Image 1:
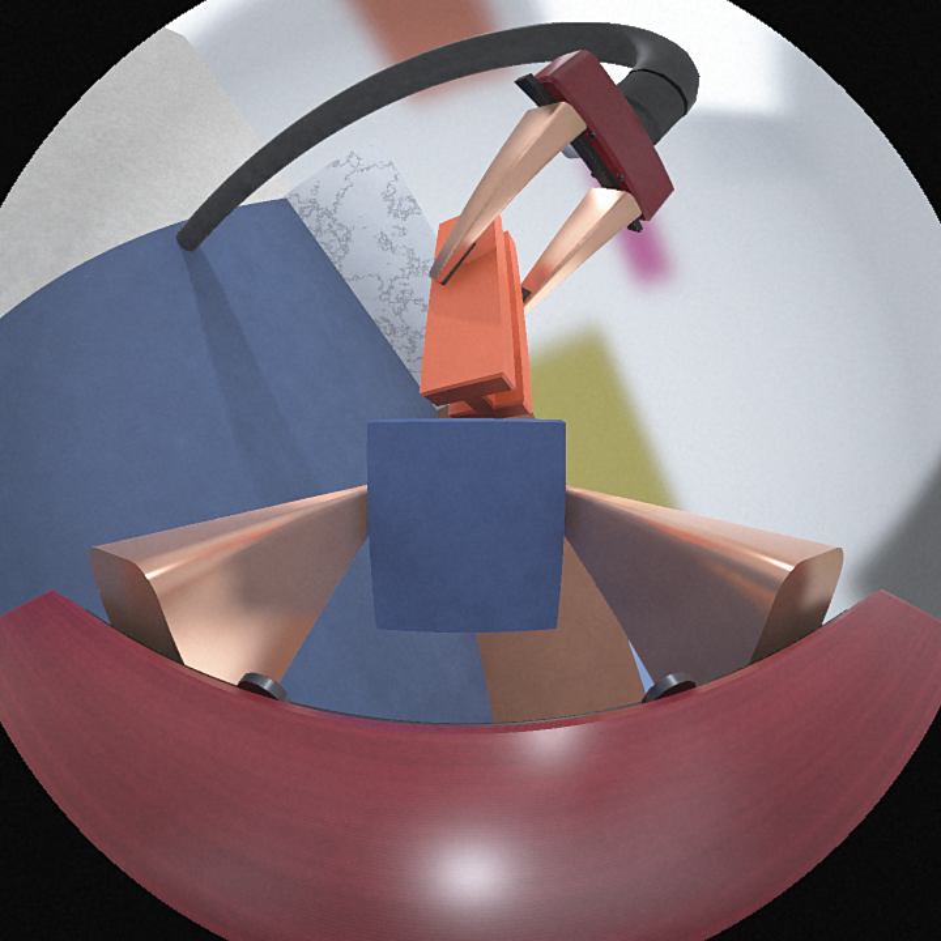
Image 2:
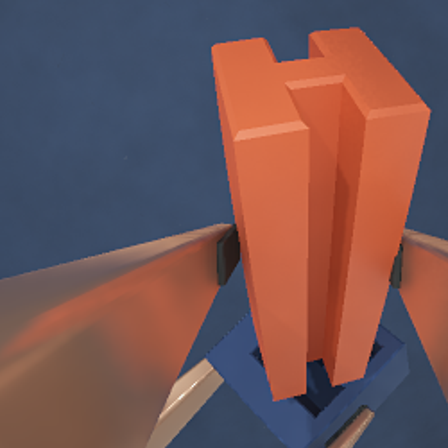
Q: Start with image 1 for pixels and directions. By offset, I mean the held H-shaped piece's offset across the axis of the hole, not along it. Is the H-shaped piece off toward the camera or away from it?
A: toward
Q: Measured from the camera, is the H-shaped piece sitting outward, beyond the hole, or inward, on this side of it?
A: Inward
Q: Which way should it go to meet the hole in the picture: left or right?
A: Left
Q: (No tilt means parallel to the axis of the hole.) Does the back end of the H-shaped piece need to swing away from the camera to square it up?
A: No
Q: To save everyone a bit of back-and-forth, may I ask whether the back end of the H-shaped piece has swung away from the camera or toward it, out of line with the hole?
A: Away
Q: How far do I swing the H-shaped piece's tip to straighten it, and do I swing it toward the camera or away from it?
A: 18°, away from the camera
